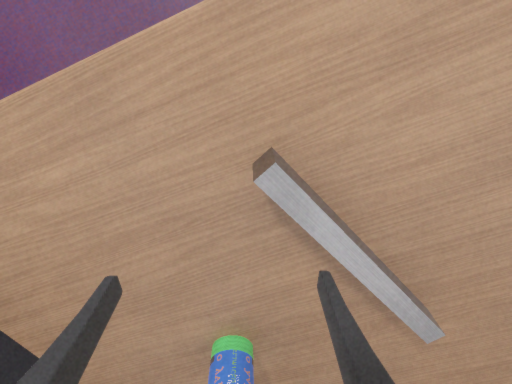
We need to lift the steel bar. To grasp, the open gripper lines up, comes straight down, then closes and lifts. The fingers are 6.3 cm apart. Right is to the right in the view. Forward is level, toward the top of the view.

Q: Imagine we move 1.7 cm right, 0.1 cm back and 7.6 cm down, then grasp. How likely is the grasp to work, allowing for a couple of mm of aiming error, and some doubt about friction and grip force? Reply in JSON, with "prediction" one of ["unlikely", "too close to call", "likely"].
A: {"prediction": "unlikely"}
